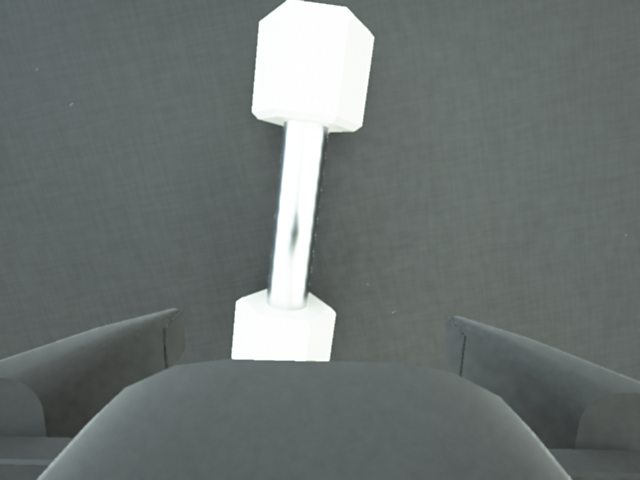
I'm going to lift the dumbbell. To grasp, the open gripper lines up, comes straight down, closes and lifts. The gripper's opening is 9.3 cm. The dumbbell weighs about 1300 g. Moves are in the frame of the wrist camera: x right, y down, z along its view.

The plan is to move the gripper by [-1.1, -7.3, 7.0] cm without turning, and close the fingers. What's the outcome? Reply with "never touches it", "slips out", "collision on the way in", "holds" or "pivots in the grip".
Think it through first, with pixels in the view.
Open fingertips: [212, 166] and [381, 170]
Their height above the table: 2.2 cm
Way in: clear.
The fingers overlap it by 1.5 cm from their tips.
Width at the pads: 2.4 cm
Once gripped, the pads press on it head-on.
Weight: about 1300 g
Center of mass: [296, 218], 2.7 cm horizontally from the middle of where it's gripped
That's more twist than the pads can resist.
Answer: pivots in the grip
